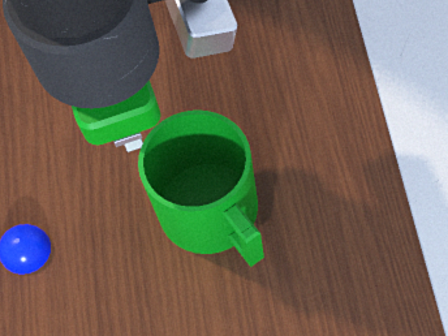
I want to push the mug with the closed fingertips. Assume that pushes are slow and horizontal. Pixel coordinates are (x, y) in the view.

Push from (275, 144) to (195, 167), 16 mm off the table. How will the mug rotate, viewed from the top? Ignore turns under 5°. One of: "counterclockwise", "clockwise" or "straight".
counterclockwise
